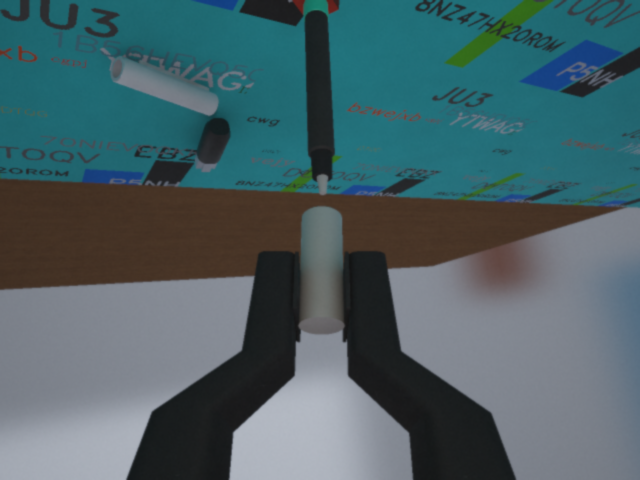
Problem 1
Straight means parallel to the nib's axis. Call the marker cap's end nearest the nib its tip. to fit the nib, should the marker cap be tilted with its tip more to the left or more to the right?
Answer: left
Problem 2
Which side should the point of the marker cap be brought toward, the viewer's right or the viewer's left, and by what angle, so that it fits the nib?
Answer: The viewer's left, 2°
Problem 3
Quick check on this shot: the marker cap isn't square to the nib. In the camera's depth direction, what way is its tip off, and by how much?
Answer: Away from the camera, 9°
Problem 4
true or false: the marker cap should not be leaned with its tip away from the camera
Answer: true
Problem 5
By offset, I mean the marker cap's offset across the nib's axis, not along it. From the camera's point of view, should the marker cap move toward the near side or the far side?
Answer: Toward the near side.
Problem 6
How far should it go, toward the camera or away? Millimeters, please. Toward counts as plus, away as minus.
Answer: +3 mm
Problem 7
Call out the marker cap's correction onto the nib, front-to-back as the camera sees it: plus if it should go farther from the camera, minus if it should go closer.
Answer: -3 mm
